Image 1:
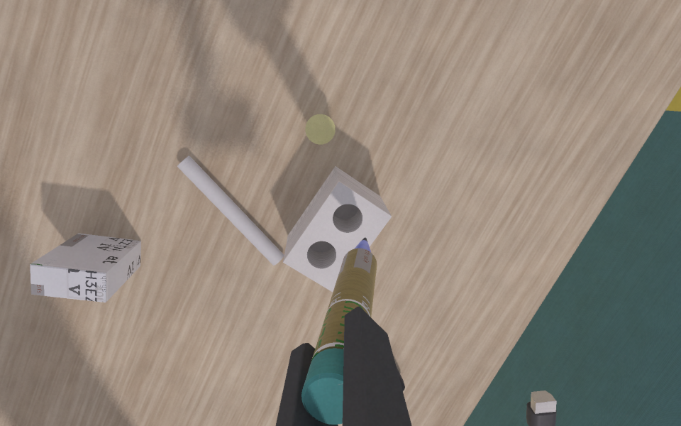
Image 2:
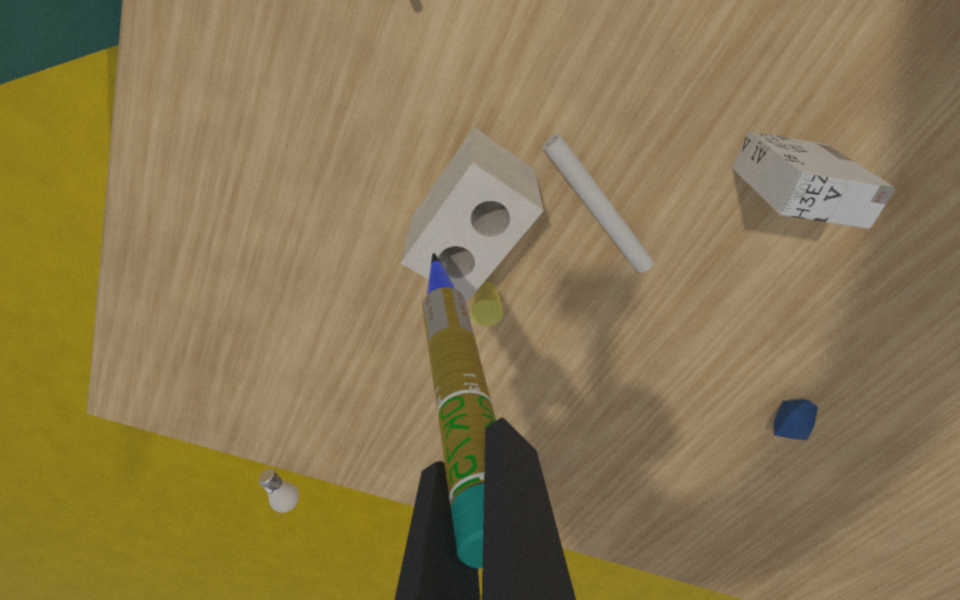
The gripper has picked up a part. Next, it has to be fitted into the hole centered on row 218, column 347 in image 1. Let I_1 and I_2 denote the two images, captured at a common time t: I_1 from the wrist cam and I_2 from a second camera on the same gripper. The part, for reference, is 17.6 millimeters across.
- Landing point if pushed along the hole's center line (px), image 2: (435,244)
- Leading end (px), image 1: (365,238)
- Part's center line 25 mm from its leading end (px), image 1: (361,253)
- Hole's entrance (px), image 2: (456,262)
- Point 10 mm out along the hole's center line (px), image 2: (455,273)
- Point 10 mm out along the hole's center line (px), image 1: (348,223)
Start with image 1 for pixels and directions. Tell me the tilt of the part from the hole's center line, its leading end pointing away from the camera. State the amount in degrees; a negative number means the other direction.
+3
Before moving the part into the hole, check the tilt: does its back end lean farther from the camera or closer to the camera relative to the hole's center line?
Closer
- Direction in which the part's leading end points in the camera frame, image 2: [-0.17, -0.58, 0.80]
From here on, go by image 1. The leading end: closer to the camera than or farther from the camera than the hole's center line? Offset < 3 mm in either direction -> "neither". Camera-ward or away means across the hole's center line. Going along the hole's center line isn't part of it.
Farther
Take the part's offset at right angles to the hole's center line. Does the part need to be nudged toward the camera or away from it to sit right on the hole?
Toward it
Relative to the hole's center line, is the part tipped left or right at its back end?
Left
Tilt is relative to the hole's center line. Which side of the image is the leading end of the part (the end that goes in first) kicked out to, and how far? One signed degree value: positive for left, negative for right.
-9°
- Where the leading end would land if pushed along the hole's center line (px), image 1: (363,233)
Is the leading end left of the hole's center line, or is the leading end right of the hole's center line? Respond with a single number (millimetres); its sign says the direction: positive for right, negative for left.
+6.8
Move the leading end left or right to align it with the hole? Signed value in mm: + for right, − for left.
-6.8
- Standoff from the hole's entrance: 9.5 mm
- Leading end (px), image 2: (433,254)
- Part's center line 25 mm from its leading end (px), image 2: (439,284)
